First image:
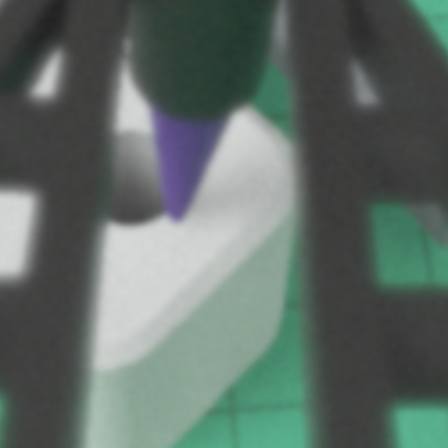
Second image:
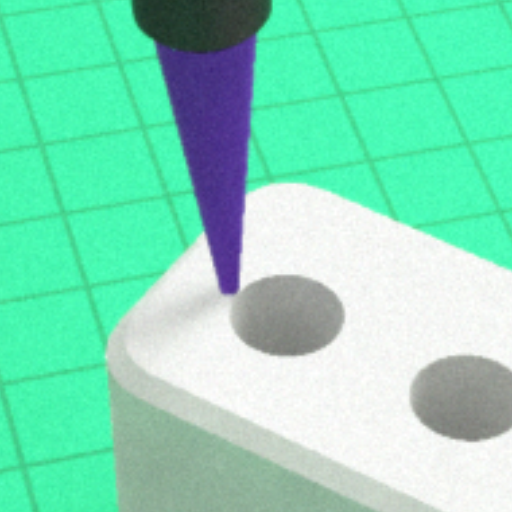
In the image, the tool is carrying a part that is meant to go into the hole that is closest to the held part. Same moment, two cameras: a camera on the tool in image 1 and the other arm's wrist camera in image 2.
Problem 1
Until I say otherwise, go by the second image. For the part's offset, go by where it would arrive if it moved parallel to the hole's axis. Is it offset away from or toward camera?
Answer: Away

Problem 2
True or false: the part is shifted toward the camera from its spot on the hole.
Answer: False

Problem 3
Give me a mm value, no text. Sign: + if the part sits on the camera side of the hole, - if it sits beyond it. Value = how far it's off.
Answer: -3

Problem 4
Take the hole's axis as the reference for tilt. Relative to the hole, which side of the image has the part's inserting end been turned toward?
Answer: Right

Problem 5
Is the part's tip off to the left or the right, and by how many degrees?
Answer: The right, 3.0°

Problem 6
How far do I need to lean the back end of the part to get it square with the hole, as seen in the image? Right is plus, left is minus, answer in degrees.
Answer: 3.0°

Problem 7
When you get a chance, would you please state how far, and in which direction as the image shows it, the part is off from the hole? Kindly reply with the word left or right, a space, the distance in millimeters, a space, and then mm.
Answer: left 5 mm

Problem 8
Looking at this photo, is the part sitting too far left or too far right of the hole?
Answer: It's sitting too far left.

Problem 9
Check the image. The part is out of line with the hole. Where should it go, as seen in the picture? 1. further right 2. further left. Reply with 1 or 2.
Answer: 1
